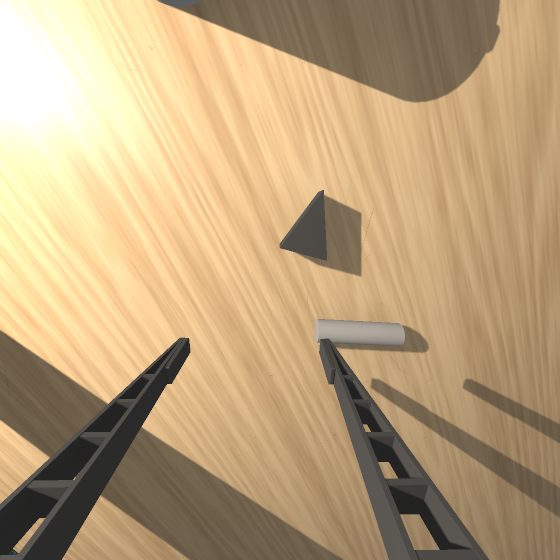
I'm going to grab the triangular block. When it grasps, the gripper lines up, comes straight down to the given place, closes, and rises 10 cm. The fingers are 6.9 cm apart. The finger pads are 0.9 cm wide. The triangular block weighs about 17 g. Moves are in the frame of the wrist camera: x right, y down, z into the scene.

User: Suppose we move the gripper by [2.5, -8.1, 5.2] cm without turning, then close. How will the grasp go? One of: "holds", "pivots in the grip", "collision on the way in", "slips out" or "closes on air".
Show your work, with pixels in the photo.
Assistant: Open fingertips: [249, 218] and [340, 220]
Their height above the table: 1.2 cm
Way in: clear.
The fingers overlap it by 1.0 cm from their tips.
Width at the pads: 1.9 cm
Once gripped, the pads press on it about 20° from head-on.
Weight: about 17 g
Center of mass: [308, 232], 1.0 cm horizontally from the middle of where it's gripped
The pads can hold that.
Answer: holds

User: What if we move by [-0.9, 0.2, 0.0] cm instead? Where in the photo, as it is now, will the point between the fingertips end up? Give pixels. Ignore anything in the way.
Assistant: [237, 349]

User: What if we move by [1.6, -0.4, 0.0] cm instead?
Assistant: [285, 338]

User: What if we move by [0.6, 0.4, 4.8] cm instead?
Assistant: [270, 331]

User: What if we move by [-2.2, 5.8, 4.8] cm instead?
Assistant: [231, 406]

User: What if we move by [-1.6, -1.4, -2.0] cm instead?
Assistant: [214, 326]

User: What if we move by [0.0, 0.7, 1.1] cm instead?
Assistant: [257, 351]

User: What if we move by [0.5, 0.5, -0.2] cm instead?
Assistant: [263, 355]
